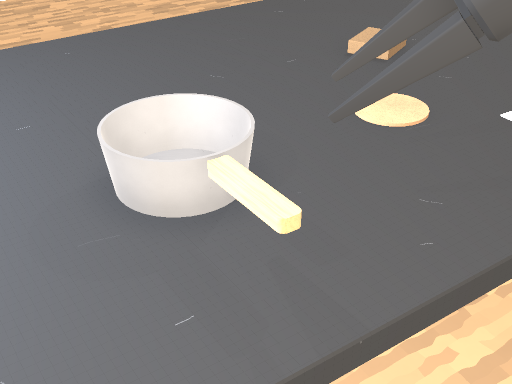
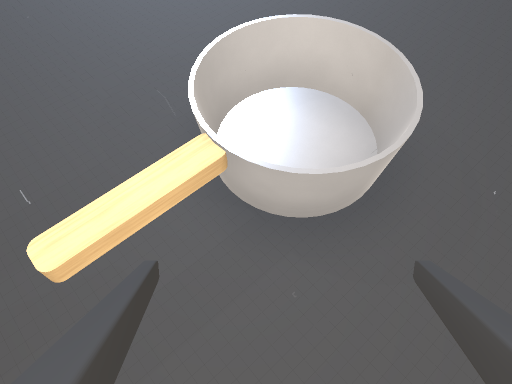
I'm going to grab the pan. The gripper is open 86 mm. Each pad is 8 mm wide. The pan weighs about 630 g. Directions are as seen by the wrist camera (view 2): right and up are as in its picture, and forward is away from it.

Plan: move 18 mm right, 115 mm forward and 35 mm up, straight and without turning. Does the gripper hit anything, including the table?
Yes.
